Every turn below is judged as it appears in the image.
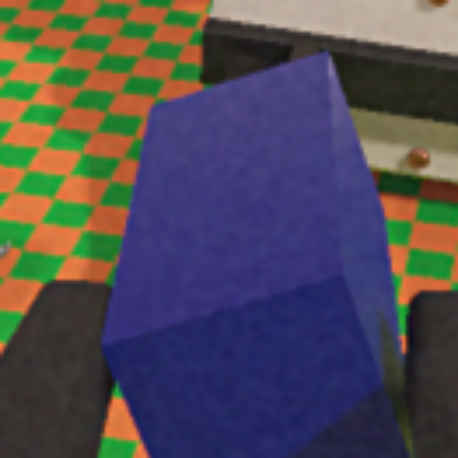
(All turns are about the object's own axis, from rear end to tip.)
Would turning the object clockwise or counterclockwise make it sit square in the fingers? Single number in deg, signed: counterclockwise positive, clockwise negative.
-20.4
